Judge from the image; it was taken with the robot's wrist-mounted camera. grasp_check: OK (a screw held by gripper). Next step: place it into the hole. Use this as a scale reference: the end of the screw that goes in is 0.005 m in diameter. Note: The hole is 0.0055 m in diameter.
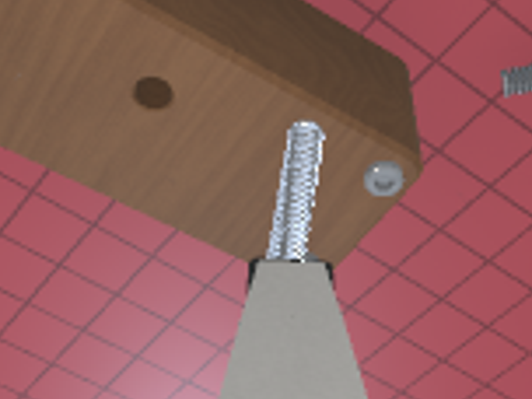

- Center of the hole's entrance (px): (153, 94)
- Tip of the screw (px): (306, 131)
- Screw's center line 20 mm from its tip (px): (288, 239)
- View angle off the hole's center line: 34.1°
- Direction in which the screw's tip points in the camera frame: [0.13, -0.81, 0.57]
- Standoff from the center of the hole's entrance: 3.9 mm
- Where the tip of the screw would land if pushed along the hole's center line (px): (306, 115)
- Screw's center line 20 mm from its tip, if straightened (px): (309, 221)
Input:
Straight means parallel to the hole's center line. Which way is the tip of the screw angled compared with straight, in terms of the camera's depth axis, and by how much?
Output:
Toward the camera, 10.3°
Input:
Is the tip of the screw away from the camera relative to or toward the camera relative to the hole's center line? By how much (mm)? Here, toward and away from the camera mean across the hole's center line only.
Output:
Away, 1.8 mm
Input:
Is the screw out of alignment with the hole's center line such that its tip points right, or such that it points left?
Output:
Right
